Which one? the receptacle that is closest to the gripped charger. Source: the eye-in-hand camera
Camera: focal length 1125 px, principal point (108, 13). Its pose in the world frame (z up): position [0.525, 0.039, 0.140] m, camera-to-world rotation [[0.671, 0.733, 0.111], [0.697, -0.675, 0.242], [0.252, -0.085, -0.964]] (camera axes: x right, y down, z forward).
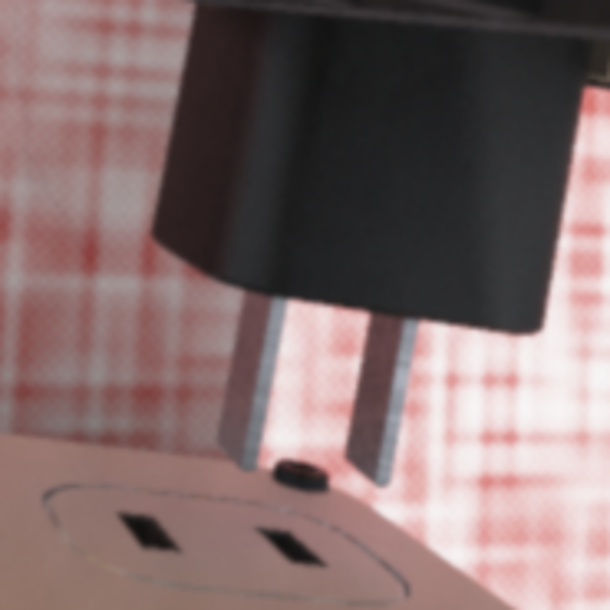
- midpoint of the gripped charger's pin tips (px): (301, 467)
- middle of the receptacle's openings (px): (220, 539)
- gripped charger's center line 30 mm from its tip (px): (362, 133)
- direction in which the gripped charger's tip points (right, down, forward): [-0.20, 0.98, -0.06]
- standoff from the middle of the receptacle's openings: 5 mm
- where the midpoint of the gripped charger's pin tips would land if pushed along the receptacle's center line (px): (291, 531)
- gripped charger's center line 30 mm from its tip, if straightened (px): (352, 132)
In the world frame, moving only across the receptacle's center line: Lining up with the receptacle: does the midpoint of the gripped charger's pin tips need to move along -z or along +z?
+z
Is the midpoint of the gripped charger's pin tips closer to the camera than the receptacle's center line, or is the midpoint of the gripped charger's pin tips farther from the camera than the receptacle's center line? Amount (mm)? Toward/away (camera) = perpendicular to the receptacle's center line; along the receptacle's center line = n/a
farther, 7 mm
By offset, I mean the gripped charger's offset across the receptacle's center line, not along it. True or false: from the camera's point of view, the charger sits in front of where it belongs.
False
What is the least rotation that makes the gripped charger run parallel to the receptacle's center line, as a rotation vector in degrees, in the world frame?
[-3, -2, 0]
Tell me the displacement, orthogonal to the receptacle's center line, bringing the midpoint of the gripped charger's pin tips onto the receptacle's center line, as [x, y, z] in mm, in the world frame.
[-6.8, -4.8, 4.0]
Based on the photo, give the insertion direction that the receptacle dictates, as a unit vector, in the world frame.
[0.58, -0.82, 0.00]
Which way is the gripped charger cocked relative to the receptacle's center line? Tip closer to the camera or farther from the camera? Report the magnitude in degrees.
farther, 4°
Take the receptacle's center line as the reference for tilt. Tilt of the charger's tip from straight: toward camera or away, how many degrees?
Away, 4°
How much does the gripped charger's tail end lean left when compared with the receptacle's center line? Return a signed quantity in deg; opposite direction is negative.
-2
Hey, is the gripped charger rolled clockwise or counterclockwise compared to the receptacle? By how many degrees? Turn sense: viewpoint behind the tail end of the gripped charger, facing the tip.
counterclockwise, 1°
